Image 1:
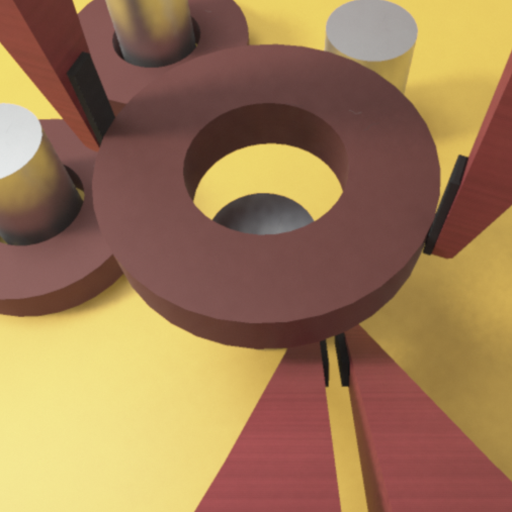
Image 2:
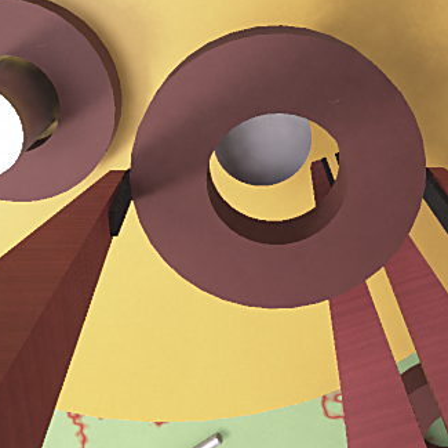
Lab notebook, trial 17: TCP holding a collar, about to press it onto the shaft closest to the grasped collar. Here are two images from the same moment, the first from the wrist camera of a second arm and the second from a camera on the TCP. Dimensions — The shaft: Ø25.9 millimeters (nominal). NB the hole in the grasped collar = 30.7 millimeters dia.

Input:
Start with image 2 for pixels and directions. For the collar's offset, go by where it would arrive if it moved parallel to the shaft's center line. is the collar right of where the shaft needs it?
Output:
yes
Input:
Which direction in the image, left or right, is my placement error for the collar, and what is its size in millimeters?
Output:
Right, 2 mm
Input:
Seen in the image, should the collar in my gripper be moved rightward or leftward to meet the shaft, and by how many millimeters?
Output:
Leftward, 2 mm
